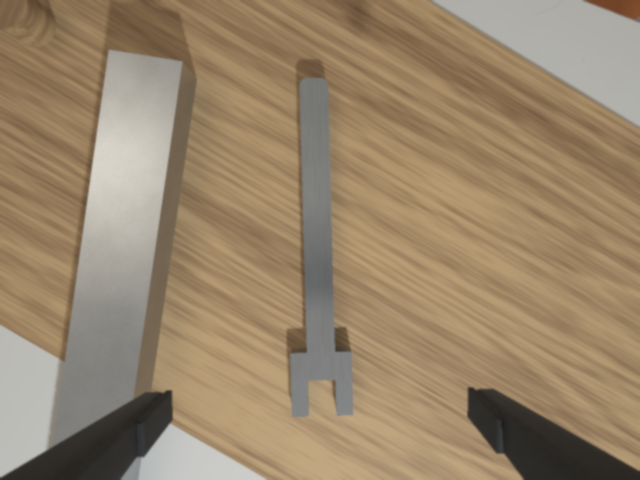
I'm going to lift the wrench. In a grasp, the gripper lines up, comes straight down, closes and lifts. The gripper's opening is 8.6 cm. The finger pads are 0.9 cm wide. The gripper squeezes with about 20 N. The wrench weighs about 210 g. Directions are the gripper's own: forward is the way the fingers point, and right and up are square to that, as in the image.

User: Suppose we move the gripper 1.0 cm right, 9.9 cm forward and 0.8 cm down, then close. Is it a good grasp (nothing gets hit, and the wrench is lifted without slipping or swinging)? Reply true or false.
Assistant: true
